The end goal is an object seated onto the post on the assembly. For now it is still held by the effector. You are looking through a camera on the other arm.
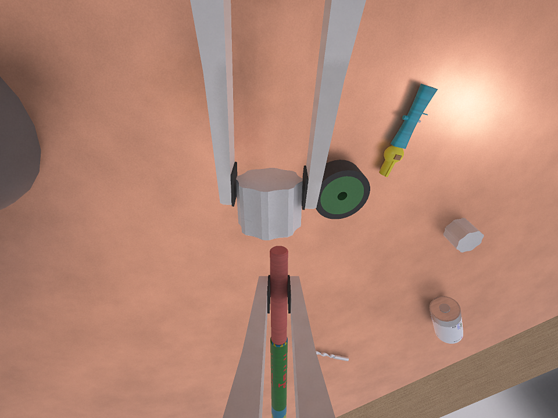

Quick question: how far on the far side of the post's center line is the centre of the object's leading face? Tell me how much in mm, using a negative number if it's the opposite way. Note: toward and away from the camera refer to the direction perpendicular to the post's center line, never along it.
-1.6

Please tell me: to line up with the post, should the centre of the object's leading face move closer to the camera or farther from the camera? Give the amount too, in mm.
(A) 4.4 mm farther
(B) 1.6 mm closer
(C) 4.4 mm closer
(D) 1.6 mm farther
D

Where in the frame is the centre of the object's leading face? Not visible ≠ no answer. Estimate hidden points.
x=269, y=223

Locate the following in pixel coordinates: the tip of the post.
x=279, y=250

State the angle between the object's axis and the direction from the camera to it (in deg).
61 degrees

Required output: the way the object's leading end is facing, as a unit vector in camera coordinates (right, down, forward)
[0.00, 0.89, 0.45]

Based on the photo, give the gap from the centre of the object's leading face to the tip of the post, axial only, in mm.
14.8 mm

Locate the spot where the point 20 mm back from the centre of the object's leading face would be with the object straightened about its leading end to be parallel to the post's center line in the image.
x=269, y=180

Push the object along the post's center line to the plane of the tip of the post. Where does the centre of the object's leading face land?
x=270, y=252
